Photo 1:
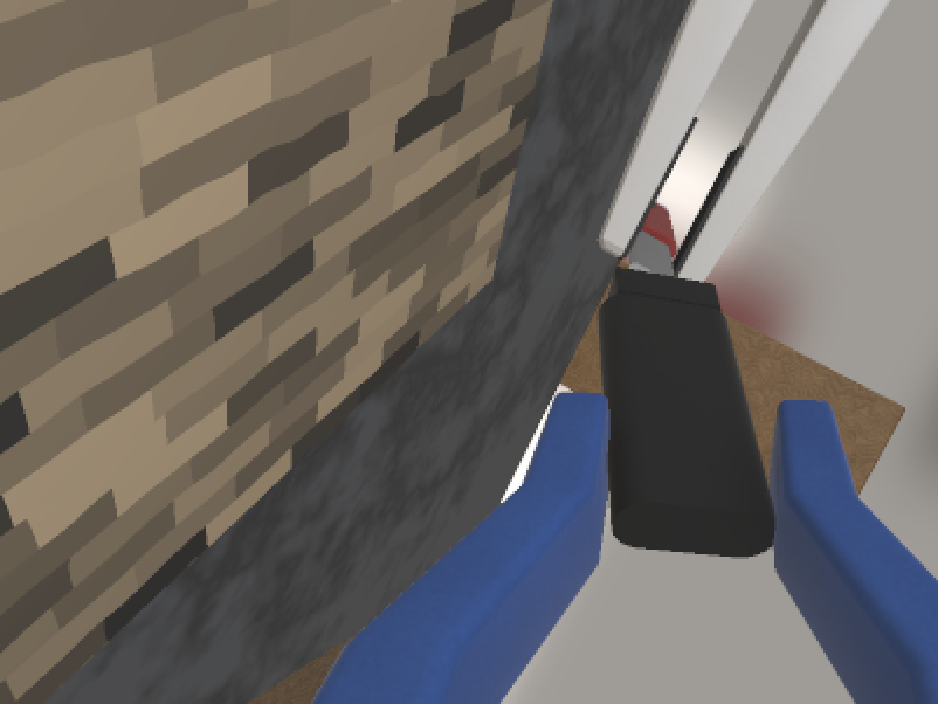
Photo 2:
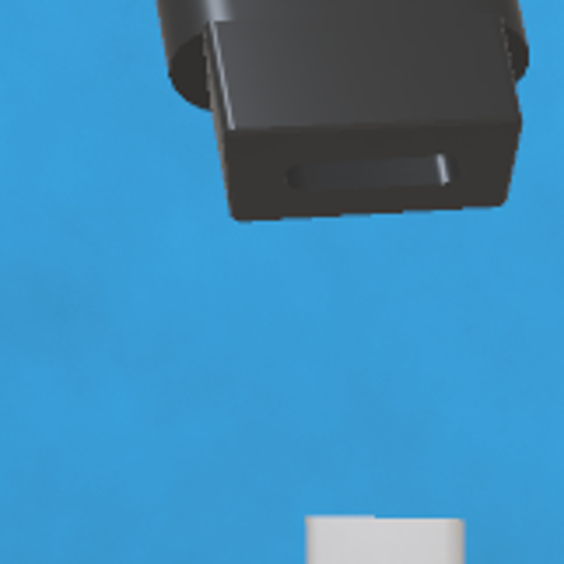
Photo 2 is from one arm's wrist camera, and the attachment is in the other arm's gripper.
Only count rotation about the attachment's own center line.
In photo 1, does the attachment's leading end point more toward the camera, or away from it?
away

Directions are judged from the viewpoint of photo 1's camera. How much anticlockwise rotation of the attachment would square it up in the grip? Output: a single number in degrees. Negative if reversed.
14
